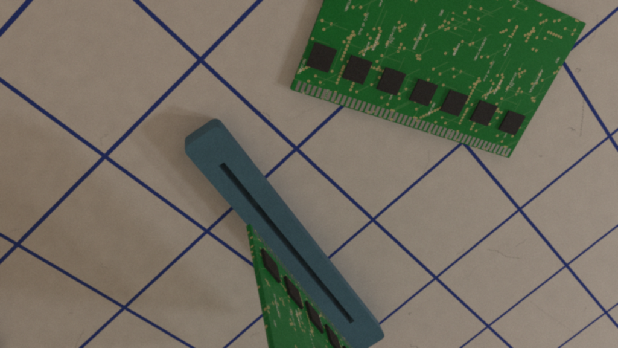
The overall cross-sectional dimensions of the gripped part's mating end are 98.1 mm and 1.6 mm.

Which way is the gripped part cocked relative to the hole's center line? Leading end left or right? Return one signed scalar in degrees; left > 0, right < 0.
-1

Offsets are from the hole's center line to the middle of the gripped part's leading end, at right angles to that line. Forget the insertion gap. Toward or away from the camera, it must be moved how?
Toward the camera

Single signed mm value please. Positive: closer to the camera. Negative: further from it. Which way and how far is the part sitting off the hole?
-10.4

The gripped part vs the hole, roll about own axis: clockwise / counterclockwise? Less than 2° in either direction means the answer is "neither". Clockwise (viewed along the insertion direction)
neither

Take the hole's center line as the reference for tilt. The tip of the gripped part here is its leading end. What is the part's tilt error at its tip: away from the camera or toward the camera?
The tip is off by 2° toward the camera.

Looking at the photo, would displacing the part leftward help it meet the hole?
Yes

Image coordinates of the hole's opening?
(294,252)

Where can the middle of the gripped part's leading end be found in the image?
(320,311)

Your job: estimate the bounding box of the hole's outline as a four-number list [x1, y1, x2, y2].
[221, 165, 352, 321]

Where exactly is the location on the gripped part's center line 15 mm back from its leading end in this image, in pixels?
(329,341)

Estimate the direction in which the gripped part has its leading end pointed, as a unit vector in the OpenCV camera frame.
[-0.20, -0.49, 0.85]

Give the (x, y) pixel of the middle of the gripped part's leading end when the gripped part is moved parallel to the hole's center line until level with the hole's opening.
(306,269)

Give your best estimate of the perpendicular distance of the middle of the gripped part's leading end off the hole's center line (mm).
10.7 mm
